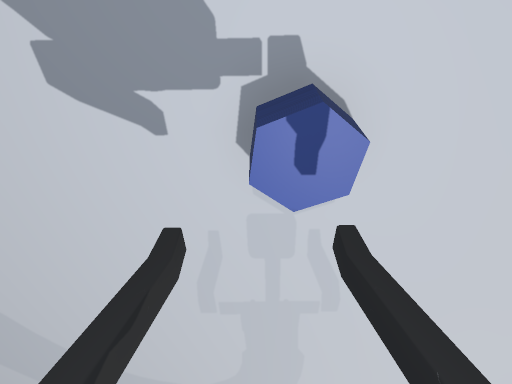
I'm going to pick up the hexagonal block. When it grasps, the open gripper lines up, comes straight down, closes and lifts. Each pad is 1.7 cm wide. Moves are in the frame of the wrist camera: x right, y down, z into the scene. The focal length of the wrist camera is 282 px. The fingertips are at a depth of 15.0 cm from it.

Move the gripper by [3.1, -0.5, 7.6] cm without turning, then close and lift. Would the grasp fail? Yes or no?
Yes
